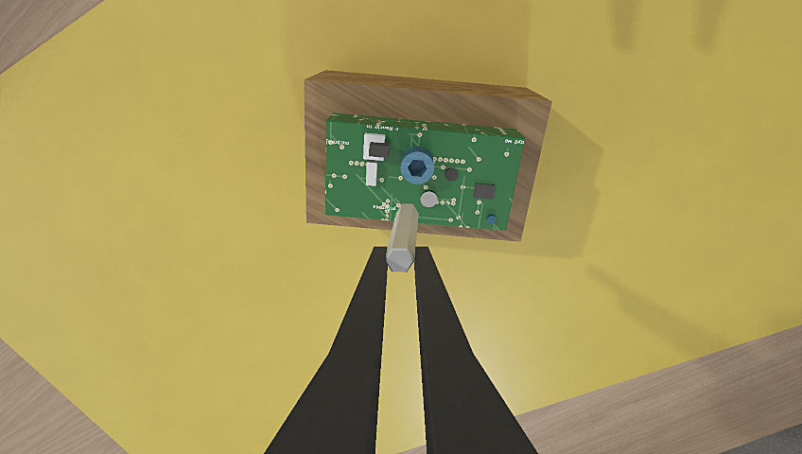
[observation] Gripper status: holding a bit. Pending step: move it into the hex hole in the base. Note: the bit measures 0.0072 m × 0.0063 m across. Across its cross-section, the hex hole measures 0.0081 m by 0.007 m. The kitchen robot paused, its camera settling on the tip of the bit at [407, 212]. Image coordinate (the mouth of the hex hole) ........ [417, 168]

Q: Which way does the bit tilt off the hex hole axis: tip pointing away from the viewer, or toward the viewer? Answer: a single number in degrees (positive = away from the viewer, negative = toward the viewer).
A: 6

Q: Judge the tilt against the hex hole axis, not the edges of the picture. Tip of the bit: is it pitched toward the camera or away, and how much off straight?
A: Away, 6°

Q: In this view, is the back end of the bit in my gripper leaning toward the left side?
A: Yes

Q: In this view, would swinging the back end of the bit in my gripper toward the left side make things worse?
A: Yes

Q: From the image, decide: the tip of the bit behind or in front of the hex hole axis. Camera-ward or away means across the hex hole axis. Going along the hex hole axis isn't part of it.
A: Behind

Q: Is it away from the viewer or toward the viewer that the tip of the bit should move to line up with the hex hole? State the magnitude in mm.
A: Toward, 2.3 mm

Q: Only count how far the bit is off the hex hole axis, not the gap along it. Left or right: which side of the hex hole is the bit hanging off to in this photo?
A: left

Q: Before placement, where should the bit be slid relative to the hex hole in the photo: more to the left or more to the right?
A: It should be slid more to the right.
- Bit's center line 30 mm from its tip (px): [401, 247]
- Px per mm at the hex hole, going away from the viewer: 2.4
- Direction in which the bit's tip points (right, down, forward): [0.06, -0.33, 0.94]
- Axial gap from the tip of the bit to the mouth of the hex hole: 41.6 mm
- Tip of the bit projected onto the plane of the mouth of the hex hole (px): [409, 173]
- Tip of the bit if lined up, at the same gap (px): [416, 206]
